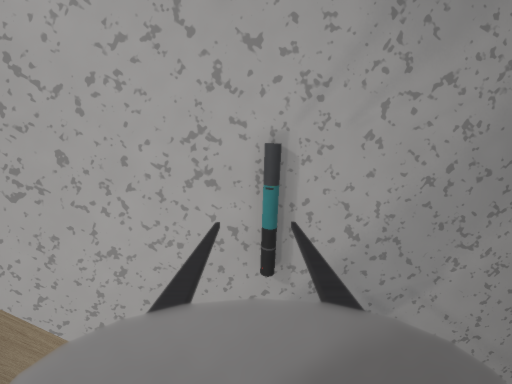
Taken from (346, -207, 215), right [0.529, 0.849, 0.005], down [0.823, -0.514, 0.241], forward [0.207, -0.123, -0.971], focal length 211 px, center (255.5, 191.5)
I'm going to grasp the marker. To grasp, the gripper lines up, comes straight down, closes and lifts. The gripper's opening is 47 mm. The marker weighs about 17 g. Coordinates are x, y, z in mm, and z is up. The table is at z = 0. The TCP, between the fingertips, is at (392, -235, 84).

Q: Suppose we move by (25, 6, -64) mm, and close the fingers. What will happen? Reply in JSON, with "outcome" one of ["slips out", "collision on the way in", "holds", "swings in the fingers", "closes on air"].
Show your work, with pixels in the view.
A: Open fingertips: (249, 216) and (297, 215)
Their height above the table: 20 mm
Way in: clear.
Between the pads: nothing. They close 4 mm short of it.
Answer: {"outcome": "closes on air"}
